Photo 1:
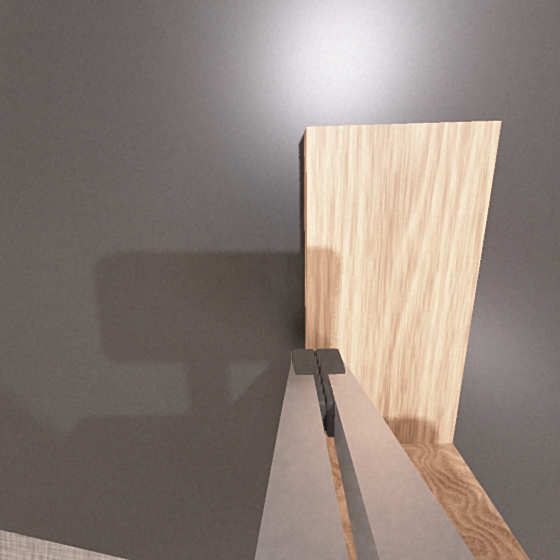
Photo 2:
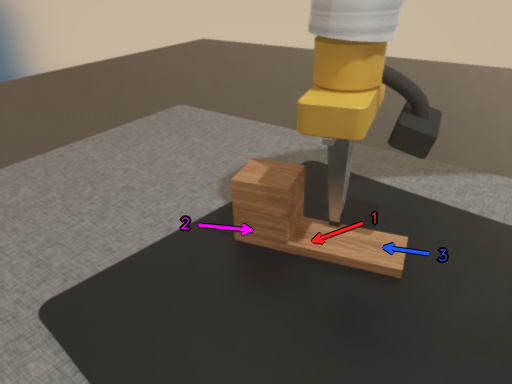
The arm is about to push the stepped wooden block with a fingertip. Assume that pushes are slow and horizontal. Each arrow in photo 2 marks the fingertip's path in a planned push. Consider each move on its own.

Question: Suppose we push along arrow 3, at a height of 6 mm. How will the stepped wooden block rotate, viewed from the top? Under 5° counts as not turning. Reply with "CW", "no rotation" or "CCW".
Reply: no rotation

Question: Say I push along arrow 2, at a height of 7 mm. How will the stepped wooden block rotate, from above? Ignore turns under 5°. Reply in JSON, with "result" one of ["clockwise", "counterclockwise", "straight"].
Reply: {"result": "straight"}
